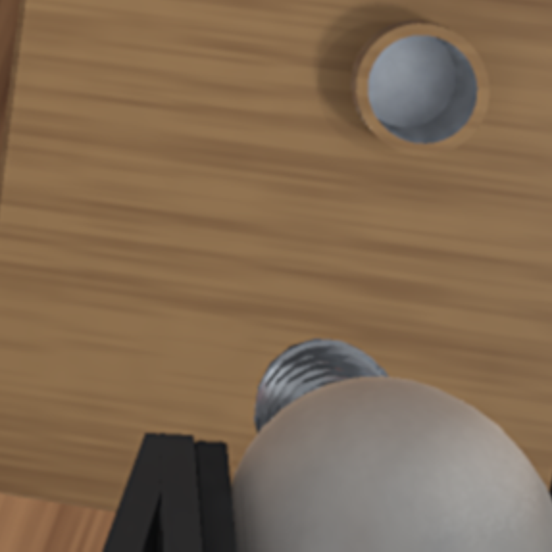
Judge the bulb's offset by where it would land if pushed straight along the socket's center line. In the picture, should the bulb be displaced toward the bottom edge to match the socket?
No
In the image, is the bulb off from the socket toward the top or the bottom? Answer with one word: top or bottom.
bottom
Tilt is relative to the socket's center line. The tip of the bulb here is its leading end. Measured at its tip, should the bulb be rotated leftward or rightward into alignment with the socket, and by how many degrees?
Rightward, 2°
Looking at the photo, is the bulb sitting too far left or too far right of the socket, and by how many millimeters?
Too far left, 19 mm
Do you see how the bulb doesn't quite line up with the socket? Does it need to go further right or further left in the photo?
It needs to go further right.
